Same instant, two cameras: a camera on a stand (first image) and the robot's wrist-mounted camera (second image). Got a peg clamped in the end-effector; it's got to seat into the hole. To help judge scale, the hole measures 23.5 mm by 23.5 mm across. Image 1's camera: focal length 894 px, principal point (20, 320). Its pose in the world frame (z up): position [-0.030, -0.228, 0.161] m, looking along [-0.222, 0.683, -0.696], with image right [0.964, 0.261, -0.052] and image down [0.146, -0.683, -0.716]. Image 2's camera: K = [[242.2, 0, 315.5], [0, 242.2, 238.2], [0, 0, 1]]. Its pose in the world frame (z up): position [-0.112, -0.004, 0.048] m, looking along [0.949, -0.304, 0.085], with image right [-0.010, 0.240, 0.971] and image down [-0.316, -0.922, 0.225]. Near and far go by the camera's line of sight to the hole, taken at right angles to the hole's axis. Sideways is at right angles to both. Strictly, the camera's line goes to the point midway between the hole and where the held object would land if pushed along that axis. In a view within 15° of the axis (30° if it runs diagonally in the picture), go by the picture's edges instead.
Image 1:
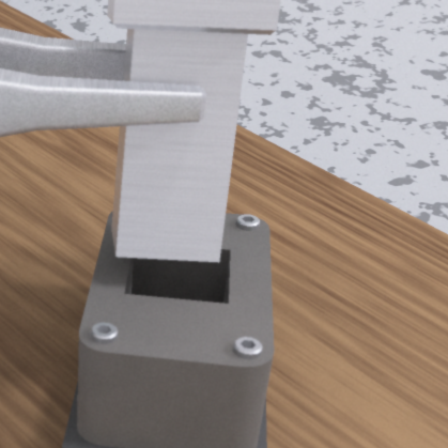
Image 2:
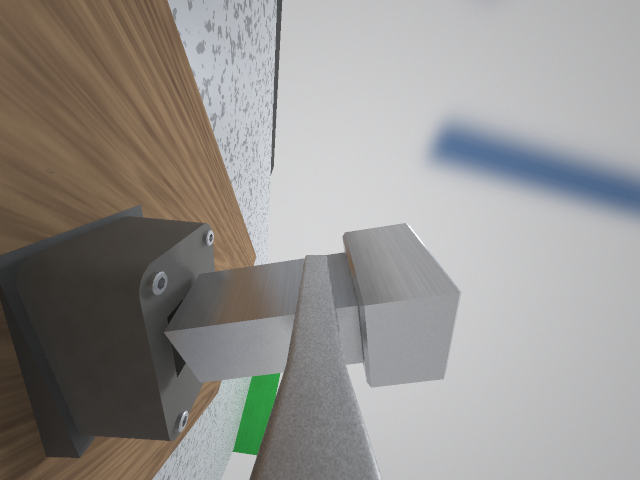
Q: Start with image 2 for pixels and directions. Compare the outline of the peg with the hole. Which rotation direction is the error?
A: Counterclockwise
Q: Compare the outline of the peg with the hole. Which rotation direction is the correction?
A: Clockwise
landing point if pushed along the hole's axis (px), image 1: (161, 262)
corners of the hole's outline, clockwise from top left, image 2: (203, 274), (208, 324), (177, 377), (167, 317)
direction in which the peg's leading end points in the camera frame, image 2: [-0.99, 0.15, 0.06]
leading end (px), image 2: (199, 325)
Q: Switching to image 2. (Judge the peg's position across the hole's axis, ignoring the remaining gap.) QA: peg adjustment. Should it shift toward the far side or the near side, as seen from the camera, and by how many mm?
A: Far side, 5 mm
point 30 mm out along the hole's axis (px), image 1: (190, 154)
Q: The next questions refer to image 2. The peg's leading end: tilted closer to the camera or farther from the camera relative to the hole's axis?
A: farther
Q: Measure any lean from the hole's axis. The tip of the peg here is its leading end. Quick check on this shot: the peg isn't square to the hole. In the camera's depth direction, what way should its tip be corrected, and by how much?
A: Toward the camera, 10°
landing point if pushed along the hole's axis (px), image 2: (183, 324)
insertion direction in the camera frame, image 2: [-1.00, -0.09, -0.03]
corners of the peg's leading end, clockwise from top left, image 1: (111, 229), (205, 233), (219, 262), (115, 256)
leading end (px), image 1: (162, 244)
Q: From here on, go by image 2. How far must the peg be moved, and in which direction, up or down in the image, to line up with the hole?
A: 1 mm up
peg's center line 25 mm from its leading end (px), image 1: (173, 139)
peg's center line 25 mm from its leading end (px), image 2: (276, 314)
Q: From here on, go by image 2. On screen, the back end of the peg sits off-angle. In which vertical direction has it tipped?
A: Up
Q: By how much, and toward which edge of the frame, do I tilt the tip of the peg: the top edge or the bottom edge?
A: 11° toward the top edge
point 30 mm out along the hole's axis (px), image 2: (280, 328)
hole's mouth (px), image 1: (179, 271)
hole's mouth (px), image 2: (191, 321)
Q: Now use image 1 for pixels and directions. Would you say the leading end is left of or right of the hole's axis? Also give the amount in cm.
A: 0.4 cm left
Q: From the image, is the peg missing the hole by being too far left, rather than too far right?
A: Yes
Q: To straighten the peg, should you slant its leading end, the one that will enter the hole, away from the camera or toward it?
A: away
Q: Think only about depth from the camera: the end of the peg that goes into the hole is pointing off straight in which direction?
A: Toward the camera
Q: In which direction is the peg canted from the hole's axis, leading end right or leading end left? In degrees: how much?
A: 1° left
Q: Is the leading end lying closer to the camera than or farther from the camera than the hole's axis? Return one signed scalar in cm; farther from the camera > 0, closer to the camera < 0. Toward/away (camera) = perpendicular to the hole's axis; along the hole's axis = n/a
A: 0.3
